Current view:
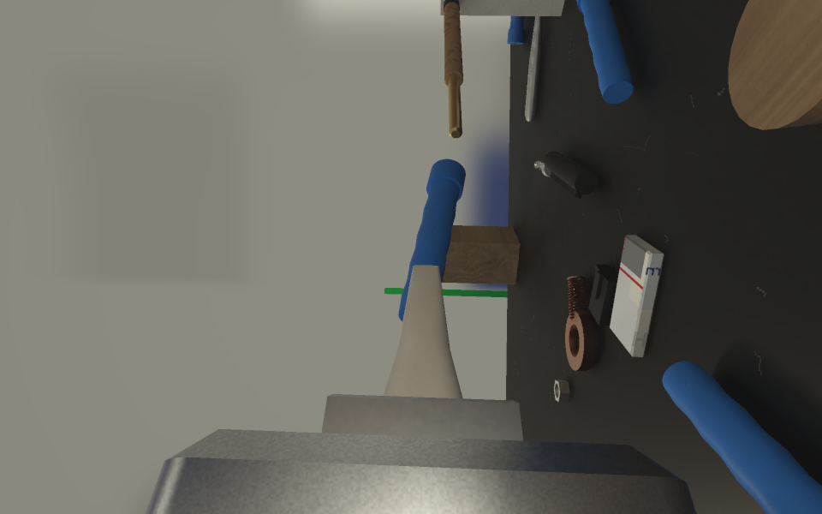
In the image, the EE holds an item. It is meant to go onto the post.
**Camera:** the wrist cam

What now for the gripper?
Tilt the item's back end 8° right and 3° to the far side, pivoting on its leading end. Shift the item 3.1 mm right. Then guide it straight on.

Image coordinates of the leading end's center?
(448, 173)

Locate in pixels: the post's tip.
(455, 134)

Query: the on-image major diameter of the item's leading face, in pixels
35 px

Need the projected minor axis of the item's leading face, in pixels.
28 px

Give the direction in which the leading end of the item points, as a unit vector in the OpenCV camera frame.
[0.19, -0.73, 0.65]

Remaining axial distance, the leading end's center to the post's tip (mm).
23.0 mm

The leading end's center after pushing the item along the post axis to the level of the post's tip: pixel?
(447, 134)

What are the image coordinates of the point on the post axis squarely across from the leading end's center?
(457, 173)
